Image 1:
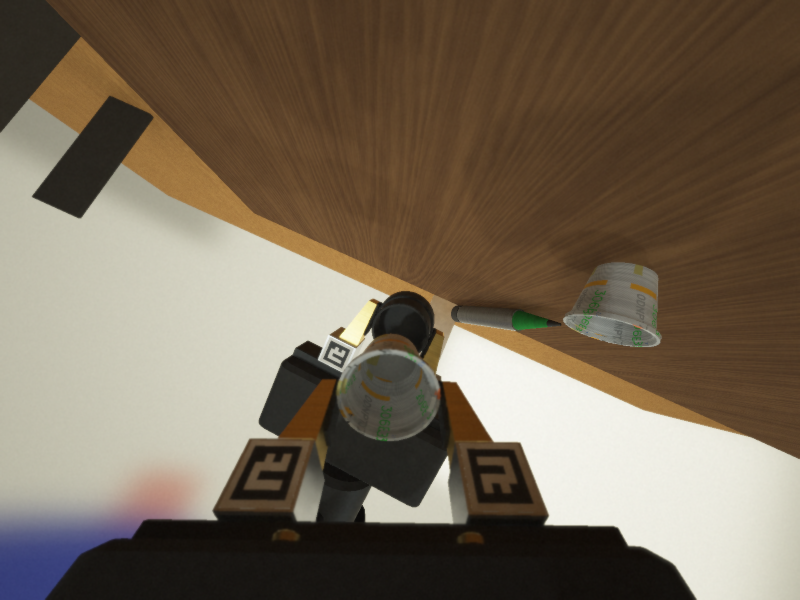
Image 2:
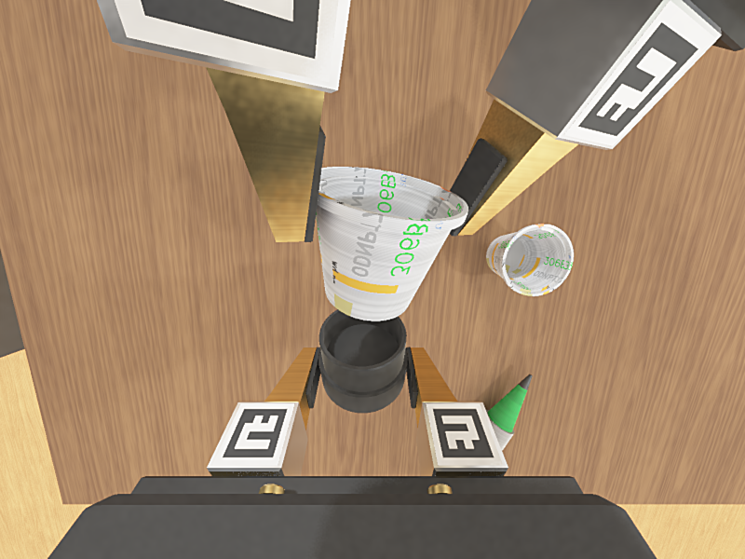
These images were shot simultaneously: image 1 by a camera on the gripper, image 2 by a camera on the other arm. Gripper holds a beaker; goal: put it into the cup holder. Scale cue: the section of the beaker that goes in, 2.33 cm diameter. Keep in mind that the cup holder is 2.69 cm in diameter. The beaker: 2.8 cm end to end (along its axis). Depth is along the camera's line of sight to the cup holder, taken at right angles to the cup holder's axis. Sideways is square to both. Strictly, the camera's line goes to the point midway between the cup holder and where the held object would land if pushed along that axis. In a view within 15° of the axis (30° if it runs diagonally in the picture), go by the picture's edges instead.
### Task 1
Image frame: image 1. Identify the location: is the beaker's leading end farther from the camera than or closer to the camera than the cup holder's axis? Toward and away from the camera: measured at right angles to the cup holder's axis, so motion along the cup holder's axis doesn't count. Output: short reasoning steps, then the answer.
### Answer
Image 1: leading end at [391, 359], cup holder at [399, 332]
Image 2: leading end at [368, 290], cup holder at [363, 331]
Let g be the gap along the axis, d the offset away from image 1's camera, and s the offset to the right in image 1
s ≈ 1.7 mm
In image 1 it looks 12.0 mm out along the axis: 0.38 g + 0.92 d - 0.02 s = 12.0
In image 2 it looks 11.0 mm out along the axis: 0.65 g - 0.76 d - 0.03 s = 11.0
Solving: g = 21.8 mm, d = 4.1 mm
Answer: farther
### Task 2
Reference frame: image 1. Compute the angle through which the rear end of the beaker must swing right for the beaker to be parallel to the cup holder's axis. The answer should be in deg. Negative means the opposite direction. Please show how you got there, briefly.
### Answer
Leading end at [391, 359]
20 mm back along its center line: [389, 384]
If it were straight, that would be at [380, 383]
The difference has a component of 8.6 px right
At about 2.79 px/mm, that's 8.6 / 2.79 = 3.1 mm
Its rear end leans asin(3.1 / 20) = 9° that way, so its leading end points left
Answer: -9
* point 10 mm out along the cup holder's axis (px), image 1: [396, 339]
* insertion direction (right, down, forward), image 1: [0.17, -0.23, 0.96]
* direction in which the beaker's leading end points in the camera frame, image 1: [0.00, -0.25, 0.97]
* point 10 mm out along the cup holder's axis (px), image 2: [362, 310]
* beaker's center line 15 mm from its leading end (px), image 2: [377, 242]
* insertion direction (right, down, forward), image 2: [-0.01, 0.79, 0.61]
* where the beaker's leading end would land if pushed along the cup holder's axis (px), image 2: [368, 341]
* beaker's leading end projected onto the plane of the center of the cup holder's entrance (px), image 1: [399, 340]
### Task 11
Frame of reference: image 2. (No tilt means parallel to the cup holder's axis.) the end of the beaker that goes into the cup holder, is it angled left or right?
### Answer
left
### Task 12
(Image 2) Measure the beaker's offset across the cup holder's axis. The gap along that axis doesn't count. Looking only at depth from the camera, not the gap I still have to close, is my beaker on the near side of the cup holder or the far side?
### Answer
It's on the near side.
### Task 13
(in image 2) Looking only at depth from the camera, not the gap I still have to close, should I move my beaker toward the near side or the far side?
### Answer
Toward the far side.
